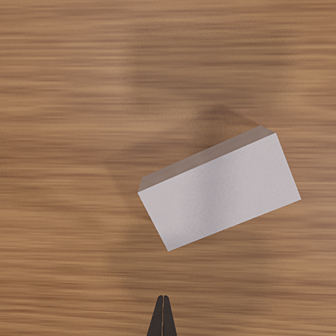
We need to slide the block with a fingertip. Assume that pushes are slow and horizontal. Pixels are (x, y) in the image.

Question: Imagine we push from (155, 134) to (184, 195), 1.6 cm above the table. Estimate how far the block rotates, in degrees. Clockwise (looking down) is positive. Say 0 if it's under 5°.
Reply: -20
